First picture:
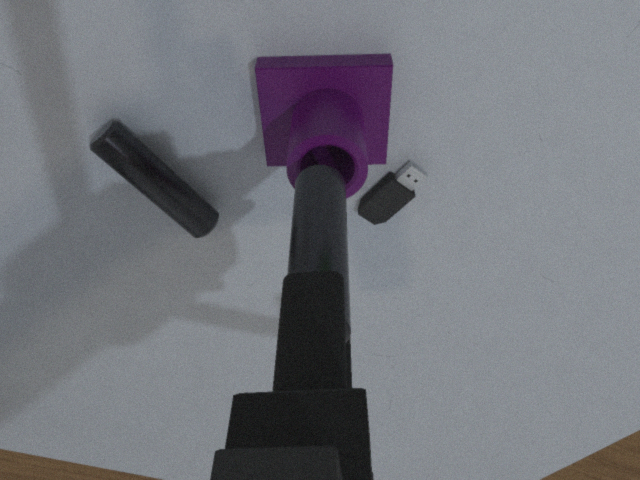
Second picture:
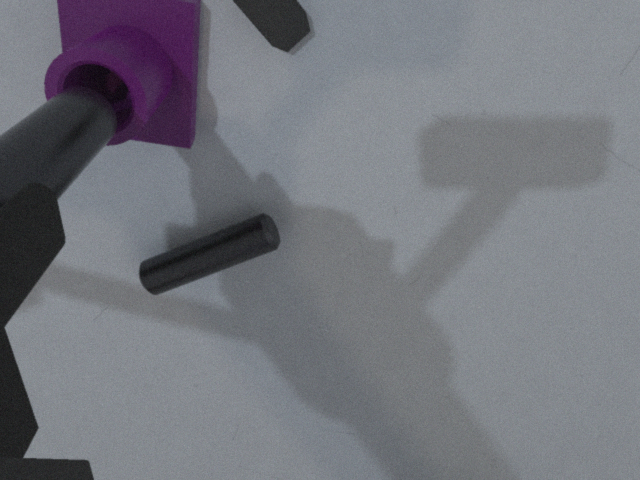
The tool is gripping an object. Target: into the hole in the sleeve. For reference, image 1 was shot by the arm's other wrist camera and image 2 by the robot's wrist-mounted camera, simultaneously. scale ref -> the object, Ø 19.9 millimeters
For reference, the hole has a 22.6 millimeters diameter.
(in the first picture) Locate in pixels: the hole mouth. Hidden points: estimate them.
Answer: (327, 170)
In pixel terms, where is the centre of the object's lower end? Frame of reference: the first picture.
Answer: (320, 182)
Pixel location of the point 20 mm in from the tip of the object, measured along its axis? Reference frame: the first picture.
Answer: (319, 215)
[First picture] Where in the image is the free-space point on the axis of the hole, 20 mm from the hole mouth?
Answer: (326, 201)
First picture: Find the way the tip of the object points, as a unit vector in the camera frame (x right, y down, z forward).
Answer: [0.02, -0.68, 0.73]
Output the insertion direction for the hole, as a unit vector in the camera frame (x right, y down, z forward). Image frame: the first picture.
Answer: [0.02, -0.68, 0.73]
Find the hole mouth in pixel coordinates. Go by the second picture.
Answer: (96, 99)
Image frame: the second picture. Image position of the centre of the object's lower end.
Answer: (87, 115)
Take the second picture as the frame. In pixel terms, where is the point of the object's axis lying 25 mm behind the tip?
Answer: (55, 144)
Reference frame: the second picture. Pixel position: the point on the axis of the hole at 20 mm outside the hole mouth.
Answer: (73, 119)
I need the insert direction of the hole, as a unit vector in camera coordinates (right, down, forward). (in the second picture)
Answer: [-0.03, -0.55, 0.84]
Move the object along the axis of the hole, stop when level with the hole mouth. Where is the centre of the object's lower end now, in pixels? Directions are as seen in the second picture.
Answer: (96, 106)
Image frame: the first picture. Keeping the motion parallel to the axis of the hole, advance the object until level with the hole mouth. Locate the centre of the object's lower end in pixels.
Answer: (320, 170)
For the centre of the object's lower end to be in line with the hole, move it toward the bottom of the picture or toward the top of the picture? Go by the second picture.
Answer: up
